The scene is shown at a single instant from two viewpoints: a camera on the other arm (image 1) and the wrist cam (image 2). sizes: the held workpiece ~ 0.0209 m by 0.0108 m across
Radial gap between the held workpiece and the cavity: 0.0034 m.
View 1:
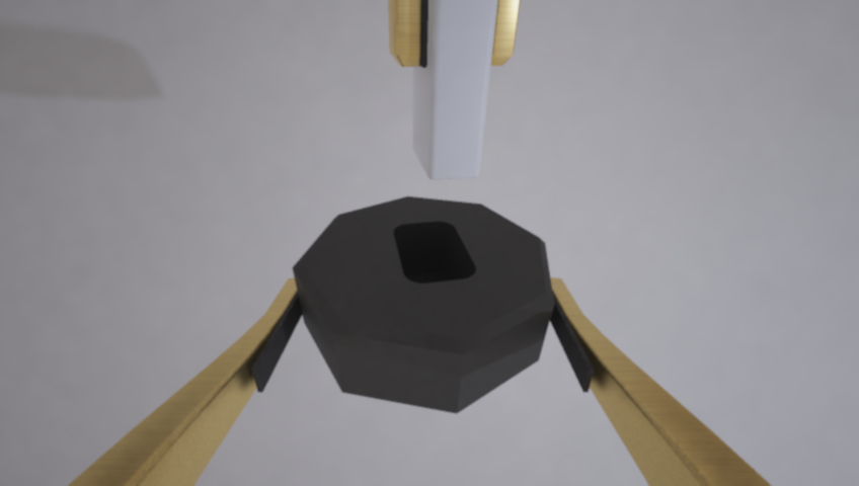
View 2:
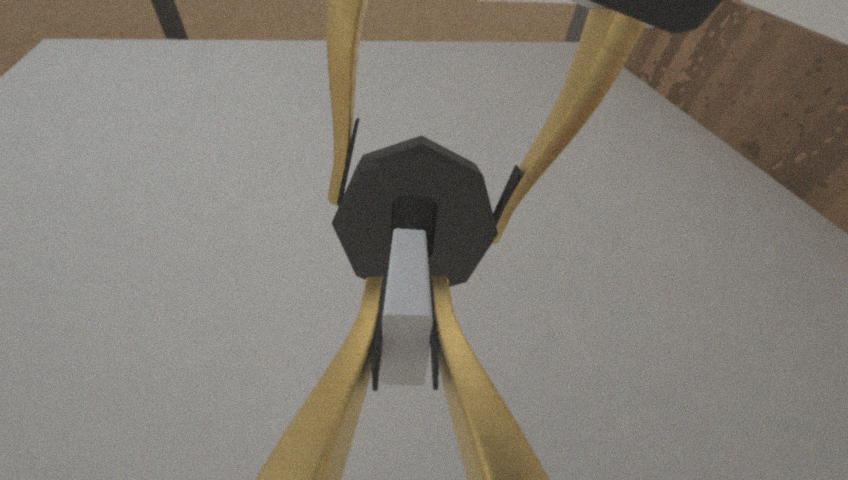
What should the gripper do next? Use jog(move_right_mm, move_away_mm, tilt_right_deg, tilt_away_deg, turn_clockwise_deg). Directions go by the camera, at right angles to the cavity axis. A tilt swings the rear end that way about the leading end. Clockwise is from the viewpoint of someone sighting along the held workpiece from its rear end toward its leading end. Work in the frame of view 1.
jog(-1.9, -0.6, 0, 0, 0)
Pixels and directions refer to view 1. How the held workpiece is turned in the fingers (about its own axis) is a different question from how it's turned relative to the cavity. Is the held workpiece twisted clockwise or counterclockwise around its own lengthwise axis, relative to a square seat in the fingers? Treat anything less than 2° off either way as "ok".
clockwise
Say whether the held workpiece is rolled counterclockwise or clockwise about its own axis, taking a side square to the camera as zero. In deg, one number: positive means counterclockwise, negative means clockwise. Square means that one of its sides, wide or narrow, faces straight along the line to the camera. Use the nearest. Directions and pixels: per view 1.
15
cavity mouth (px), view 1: (431, 248)
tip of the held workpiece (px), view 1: (443, 161)
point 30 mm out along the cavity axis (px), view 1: (435, 132)
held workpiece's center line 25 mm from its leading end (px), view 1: (449, 34)
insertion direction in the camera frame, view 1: [-0.03, 0.84, 0.54]
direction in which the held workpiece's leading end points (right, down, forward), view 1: [-0.03, 0.84, 0.54]
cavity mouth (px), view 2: (413, 229)
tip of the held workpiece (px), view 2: (407, 257)
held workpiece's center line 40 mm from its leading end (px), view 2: (405, 335)
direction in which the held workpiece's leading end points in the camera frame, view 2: [-0.03, -0.43, 0.90]
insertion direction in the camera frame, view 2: [-0.03, -0.43, 0.90]
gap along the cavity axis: 23.3 mm
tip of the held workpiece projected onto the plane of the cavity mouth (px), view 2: (408, 229)
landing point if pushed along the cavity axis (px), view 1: (439, 247)
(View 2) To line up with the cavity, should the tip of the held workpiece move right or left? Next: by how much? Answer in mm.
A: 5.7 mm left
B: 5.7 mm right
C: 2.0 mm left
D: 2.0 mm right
D
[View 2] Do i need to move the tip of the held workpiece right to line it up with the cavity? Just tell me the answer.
yes
